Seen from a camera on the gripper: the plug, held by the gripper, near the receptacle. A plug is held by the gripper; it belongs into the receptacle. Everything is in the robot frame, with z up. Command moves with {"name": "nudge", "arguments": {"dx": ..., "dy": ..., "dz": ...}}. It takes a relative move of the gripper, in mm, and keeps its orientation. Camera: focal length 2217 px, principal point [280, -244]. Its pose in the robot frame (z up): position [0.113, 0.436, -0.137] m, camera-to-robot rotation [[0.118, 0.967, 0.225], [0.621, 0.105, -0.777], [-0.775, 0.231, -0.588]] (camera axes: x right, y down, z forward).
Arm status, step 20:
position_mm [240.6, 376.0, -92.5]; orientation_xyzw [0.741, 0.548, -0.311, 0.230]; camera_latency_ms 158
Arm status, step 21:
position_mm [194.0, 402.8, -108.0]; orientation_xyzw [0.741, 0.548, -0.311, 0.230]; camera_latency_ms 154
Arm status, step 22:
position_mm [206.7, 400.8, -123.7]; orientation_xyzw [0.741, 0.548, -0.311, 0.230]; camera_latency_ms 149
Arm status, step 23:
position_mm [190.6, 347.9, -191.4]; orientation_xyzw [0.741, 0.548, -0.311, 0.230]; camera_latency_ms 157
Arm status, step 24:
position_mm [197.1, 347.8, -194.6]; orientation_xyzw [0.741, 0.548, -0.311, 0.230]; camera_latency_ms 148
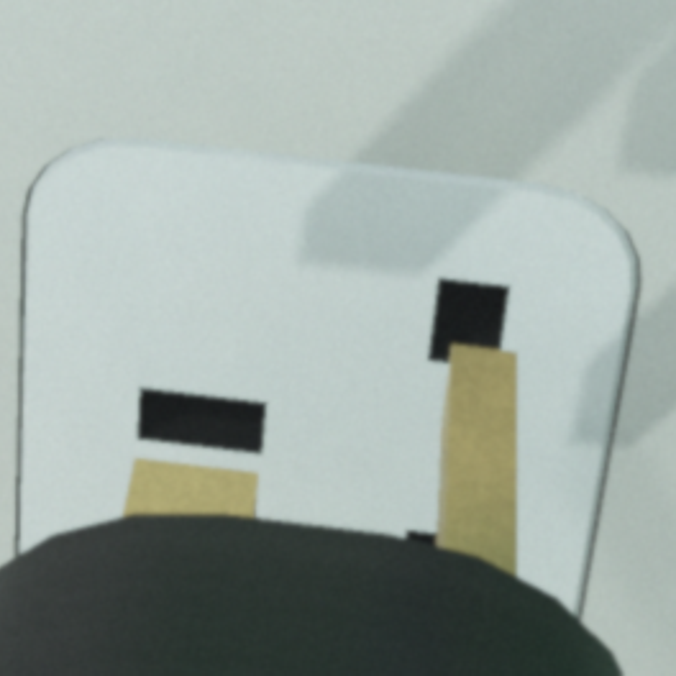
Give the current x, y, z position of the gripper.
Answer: [197.1, 347.8, -194.6]
